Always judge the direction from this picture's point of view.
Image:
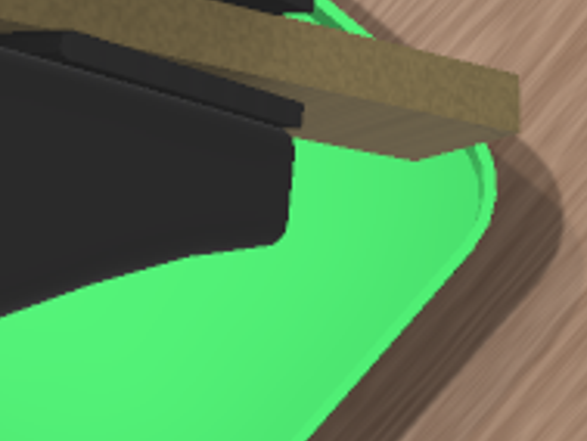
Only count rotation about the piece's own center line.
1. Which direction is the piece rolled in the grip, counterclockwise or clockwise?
Counterclockwise

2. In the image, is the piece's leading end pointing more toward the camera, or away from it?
Away
